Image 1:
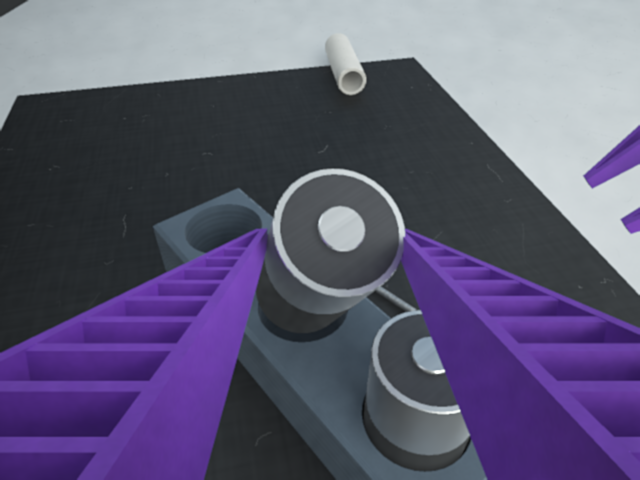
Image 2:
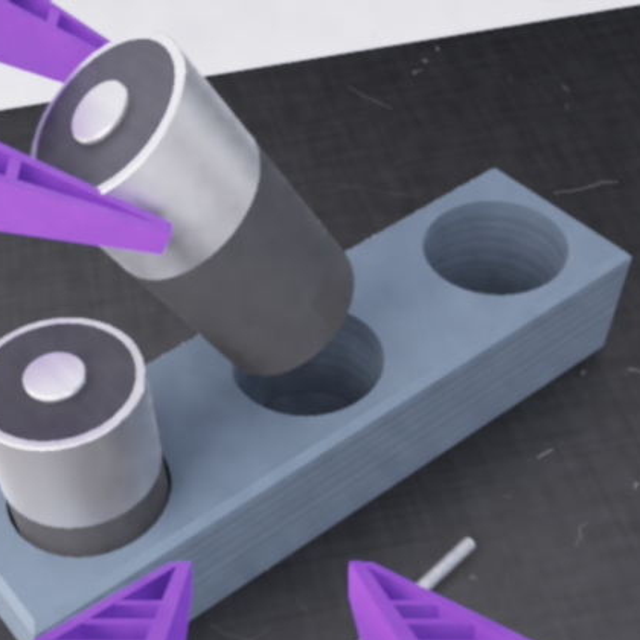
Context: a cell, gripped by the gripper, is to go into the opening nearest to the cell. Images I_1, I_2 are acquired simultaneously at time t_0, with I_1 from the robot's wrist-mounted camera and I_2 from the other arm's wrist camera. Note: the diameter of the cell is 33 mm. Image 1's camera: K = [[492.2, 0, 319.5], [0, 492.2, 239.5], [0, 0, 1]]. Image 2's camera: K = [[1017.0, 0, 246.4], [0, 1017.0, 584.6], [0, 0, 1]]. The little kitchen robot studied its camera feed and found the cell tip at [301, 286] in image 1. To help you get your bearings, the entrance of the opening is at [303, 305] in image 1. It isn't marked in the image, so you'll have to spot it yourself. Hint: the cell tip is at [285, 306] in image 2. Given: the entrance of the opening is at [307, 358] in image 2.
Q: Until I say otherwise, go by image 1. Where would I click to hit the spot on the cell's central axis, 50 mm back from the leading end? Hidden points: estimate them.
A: [331, 243]
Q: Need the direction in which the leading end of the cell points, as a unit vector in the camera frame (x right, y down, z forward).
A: [-0.19, 0.32, 0.93]
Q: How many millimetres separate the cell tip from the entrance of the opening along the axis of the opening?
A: 15 mm
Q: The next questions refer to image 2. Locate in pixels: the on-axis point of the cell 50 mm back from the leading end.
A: [142, 157]
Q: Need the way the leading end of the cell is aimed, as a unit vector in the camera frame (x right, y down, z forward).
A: [0.53, 0.31, 0.79]
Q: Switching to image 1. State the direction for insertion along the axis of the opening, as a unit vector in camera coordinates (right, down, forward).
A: [0.00, 0.74, 0.67]
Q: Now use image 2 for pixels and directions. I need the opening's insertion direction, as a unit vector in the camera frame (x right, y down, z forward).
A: [0.06, 0.54, 0.84]
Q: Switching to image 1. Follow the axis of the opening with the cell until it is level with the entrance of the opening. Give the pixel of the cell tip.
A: [302, 314]
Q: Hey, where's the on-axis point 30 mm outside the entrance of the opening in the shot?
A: [301, 248]
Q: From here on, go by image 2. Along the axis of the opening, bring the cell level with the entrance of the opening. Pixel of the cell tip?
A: [287, 358]
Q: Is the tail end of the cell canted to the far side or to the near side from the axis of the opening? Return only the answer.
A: near side
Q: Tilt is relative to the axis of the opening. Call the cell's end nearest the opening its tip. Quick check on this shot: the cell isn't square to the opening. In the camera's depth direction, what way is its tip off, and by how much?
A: Away from the camera, 11.8°
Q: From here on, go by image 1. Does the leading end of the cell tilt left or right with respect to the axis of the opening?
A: left
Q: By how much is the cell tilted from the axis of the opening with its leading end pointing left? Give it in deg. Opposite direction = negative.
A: 9.5
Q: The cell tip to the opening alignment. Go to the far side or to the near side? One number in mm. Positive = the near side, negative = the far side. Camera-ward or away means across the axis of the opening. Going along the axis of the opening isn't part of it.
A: -4
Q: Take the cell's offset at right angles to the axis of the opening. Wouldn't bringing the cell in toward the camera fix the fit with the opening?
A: No
